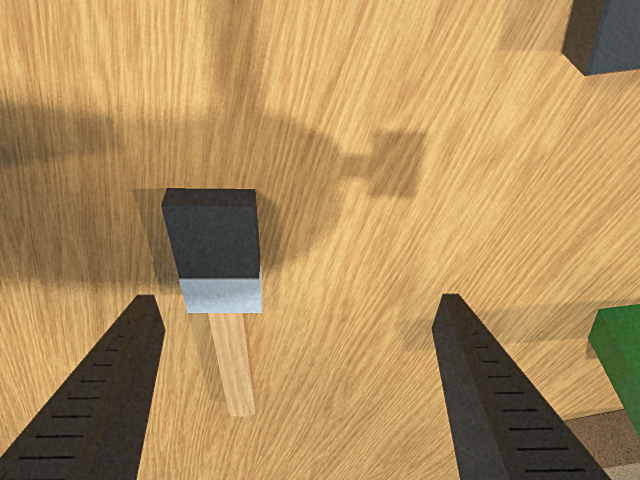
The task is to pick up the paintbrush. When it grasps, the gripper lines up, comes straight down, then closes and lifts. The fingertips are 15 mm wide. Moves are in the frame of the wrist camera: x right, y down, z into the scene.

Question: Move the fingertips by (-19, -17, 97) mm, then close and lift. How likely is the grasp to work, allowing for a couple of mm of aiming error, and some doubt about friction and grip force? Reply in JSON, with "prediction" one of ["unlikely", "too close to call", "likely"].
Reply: {"prediction": "unlikely"}

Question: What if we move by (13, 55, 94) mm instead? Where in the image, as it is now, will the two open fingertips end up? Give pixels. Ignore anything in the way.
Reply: (257, 402) and (414, 400)

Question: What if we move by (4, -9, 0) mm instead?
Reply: (174, 277) and (451, 277)

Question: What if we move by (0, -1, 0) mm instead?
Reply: (160, 310) and (436, 309)

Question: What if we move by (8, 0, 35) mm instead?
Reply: (220, 296) and (435, 295)
